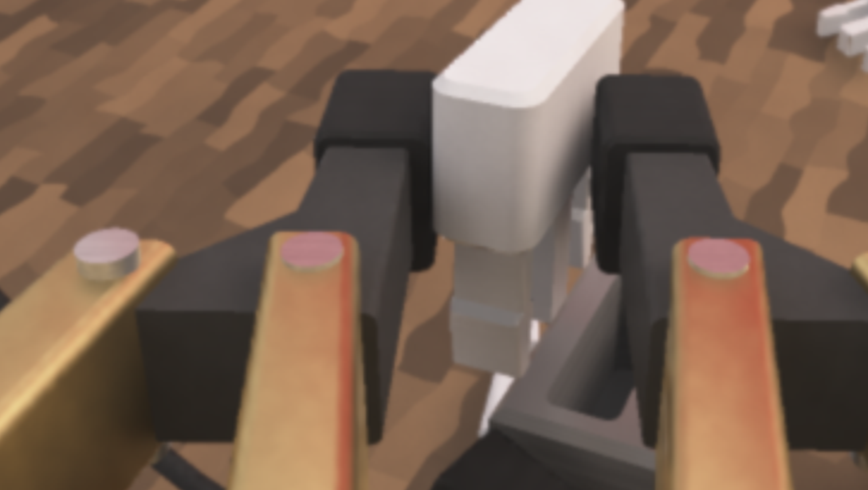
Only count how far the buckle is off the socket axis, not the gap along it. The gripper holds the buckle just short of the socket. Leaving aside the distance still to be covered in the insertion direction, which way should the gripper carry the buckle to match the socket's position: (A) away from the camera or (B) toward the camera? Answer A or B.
A
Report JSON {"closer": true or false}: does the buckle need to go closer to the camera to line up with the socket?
{"closer": false}
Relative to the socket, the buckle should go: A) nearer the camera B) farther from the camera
B
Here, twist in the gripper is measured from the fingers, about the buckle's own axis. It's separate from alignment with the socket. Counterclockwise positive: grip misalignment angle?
-20°
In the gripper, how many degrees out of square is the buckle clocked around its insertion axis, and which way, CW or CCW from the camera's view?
20° CW
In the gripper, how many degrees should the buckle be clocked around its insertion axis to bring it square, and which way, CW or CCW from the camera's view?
20° CCW
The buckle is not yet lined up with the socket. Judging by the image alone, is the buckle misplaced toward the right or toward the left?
Toward the left
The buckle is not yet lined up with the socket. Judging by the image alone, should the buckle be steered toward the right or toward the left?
Toward the right
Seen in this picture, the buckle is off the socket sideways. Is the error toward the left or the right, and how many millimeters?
Toward the left, 11 mm
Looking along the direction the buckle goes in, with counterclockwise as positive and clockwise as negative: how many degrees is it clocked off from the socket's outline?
2°
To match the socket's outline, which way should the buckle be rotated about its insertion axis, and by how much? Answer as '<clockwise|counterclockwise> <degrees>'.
clockwise 2
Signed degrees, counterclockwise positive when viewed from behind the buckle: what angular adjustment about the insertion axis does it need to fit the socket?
-2
